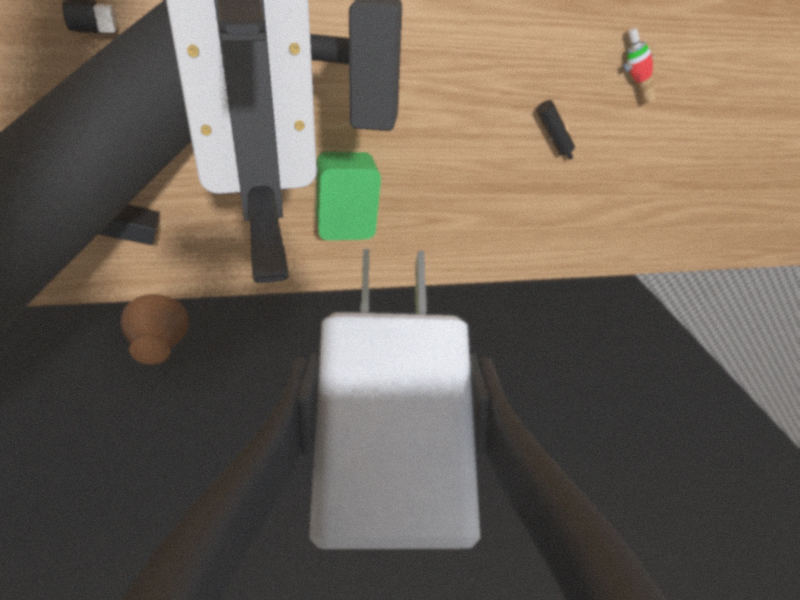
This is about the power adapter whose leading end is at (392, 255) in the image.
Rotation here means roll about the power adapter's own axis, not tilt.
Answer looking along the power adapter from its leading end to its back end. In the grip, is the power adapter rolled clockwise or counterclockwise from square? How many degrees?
Counterclockwise, 4°
